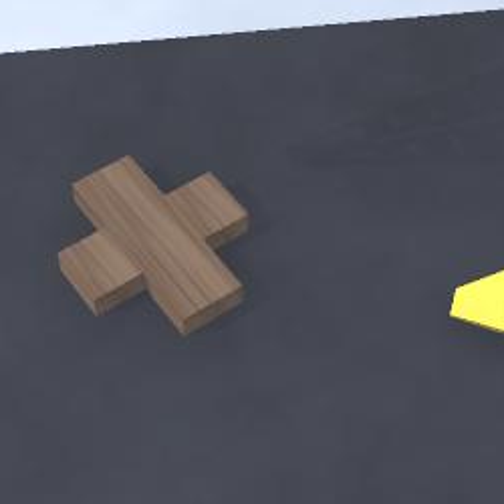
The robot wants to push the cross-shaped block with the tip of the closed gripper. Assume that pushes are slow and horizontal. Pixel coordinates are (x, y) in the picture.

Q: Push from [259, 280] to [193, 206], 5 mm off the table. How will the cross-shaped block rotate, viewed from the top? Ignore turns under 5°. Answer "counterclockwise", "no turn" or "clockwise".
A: counterclockwise
